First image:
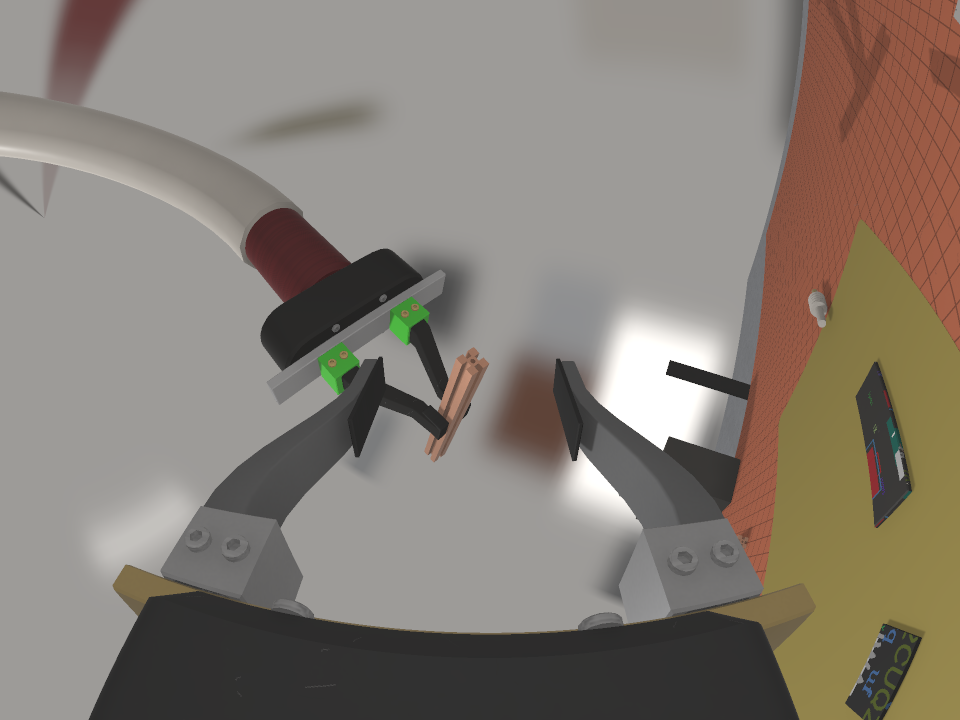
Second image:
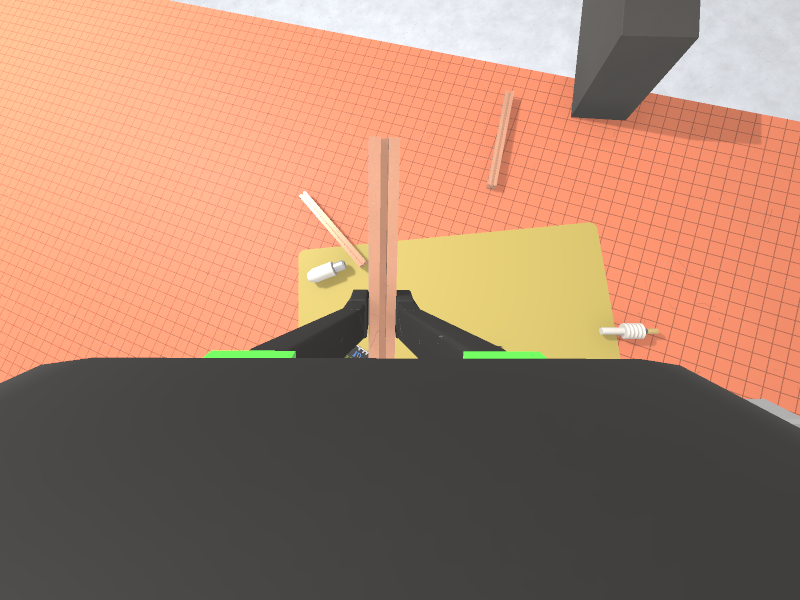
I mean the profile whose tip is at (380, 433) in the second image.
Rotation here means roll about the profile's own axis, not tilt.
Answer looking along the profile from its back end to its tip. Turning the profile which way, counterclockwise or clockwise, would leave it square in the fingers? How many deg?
4° clockwise
